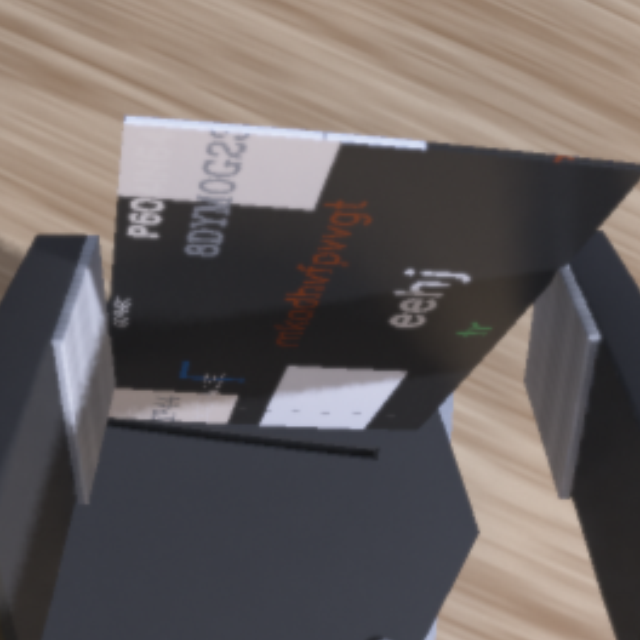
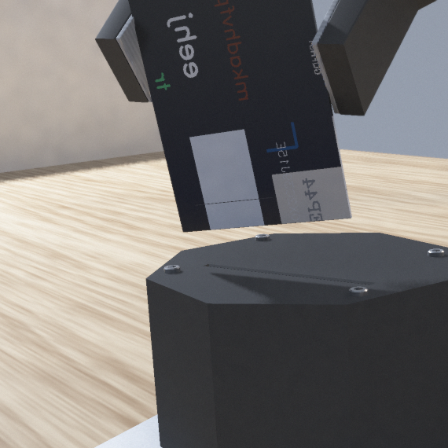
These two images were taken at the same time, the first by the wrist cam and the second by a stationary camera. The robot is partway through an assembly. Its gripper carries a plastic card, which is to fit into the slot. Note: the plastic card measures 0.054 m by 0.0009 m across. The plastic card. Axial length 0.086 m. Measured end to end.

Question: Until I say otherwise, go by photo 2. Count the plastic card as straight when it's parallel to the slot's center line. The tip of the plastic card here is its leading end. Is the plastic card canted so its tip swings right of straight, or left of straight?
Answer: Right
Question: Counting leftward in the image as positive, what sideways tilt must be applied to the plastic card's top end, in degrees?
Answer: -9°
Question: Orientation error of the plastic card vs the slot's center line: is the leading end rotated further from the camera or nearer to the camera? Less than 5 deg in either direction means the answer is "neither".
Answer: neither
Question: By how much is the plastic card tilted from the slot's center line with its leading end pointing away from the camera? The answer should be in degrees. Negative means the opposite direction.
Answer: 2
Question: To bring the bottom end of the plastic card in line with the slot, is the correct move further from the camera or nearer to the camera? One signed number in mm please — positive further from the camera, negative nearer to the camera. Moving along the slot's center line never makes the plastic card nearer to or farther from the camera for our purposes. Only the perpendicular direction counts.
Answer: -3
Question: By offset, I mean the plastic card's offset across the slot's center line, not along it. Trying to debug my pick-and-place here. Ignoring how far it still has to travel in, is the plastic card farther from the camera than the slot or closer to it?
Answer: Farther
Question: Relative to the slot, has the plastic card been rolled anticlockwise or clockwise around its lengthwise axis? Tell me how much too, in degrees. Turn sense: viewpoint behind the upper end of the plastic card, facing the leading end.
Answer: 6 deg anticlockwise
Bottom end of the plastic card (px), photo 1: [263, 422]
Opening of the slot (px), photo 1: [225, 436]
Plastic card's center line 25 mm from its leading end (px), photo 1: [290, 369]
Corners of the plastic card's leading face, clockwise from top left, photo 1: [110, 412], [409, 425], [409, 430], [110, 417]
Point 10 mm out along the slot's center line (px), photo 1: [225, 423]
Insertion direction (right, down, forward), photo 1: [-0.04, 0.38, 0.92]
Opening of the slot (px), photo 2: [284, 273]
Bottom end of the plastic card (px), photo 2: [263, 225]
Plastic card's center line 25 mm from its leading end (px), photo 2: [244, 137]
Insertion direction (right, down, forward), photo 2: [0.06, 0.97, 0.25]
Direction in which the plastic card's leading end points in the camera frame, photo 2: [0.21, 0.94, 0.27]
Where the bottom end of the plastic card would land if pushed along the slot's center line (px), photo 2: [265, 271]
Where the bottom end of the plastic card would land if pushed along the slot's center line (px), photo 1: [260, 439]
